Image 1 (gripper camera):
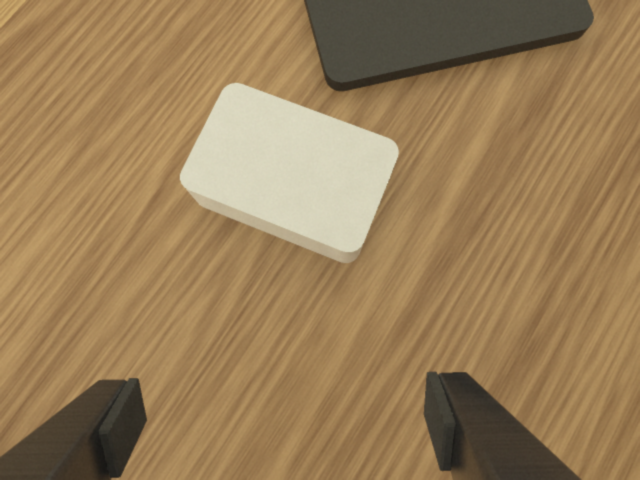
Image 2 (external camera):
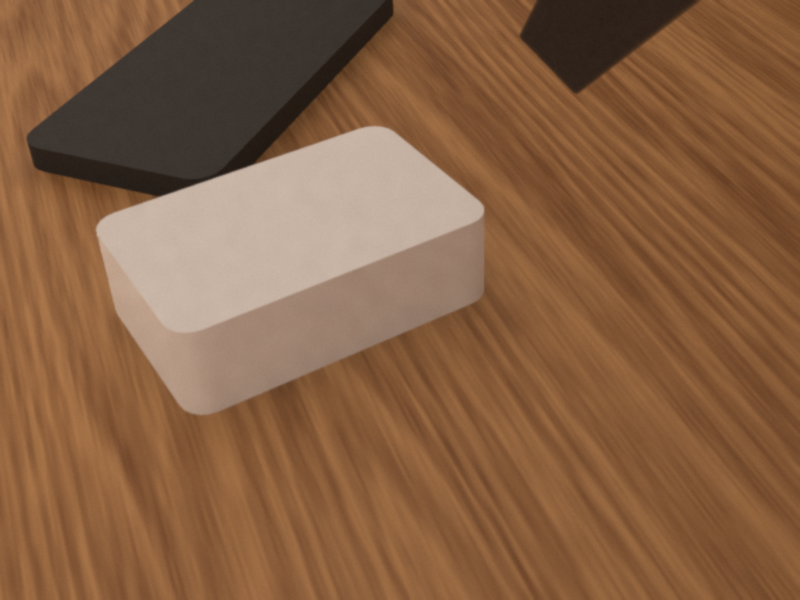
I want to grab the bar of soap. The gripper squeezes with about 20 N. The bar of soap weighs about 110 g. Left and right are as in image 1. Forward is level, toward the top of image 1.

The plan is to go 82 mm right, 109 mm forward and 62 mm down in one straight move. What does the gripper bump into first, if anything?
Nothing
